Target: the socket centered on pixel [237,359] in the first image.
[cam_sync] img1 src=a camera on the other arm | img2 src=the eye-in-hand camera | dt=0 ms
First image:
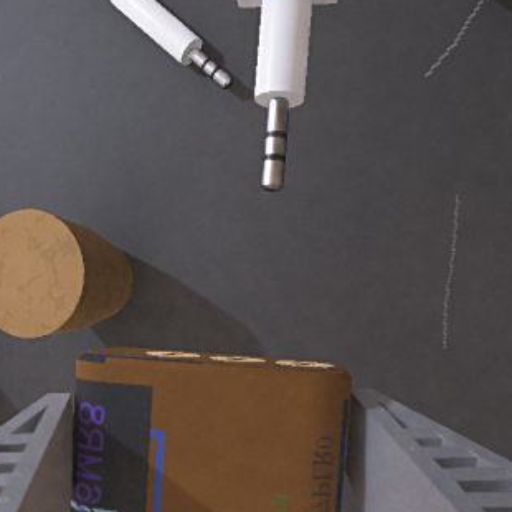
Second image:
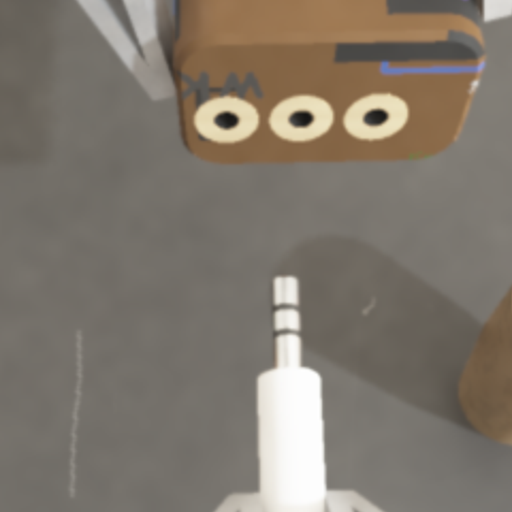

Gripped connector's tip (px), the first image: (271, 190)
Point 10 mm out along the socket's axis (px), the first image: (241, 297)
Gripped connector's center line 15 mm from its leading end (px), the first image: (279, 93)
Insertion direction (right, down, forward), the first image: [-0.06, 1.00, 0.07]
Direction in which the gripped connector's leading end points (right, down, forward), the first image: [-0.08, 1.00, 0.03]
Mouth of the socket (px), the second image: (301, 118)
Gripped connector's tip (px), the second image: (284, 279)
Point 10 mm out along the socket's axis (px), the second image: (305, 176)
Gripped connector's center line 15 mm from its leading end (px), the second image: (288, 387)
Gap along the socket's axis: 27 mm
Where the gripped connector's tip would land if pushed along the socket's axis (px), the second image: (275, 114)
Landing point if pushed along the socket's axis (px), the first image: (260, 361)
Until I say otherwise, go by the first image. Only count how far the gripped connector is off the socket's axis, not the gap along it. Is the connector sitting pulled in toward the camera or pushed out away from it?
Pulled in toward the camera, 1 mm.
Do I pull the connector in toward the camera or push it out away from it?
Push it out away from the camera, 1 mm.
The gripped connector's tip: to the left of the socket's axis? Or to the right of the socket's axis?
Right
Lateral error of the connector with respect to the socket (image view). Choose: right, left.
Right
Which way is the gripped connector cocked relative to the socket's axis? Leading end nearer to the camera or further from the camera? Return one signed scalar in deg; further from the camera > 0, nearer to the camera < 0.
-2.5
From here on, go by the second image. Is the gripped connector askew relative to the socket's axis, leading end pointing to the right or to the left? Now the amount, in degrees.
0.9° right
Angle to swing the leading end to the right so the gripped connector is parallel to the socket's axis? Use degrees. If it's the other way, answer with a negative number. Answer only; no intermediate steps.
-0.9
